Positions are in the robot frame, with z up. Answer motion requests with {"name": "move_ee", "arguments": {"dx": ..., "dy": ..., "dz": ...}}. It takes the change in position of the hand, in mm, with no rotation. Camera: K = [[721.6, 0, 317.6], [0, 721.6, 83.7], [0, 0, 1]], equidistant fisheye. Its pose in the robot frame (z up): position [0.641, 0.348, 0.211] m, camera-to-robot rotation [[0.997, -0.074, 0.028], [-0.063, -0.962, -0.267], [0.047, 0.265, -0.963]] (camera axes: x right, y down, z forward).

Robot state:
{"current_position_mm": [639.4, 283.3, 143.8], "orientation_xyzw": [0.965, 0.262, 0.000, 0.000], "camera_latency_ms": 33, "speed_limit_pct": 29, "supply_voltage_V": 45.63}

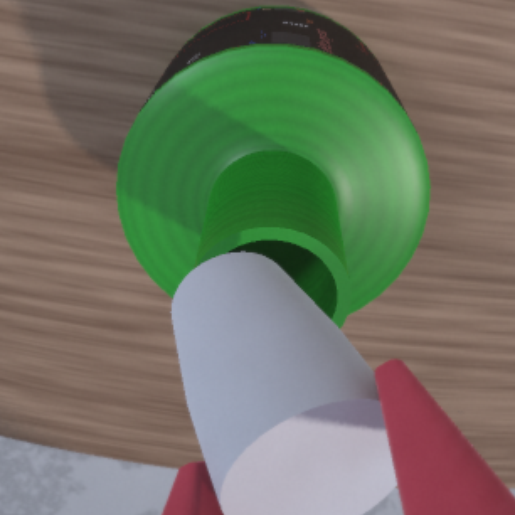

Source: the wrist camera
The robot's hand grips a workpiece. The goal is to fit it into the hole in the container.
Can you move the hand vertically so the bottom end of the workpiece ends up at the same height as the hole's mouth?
{"name": "move_ee", "arguments": {"dx": 0.0, "dy": 0.0, "dz": -16.3}}

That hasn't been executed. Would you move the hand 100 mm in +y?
{"name": "move_ee", "arguments": {"dx": 0.0, "dy": 100.0, "dz": 0.0}}
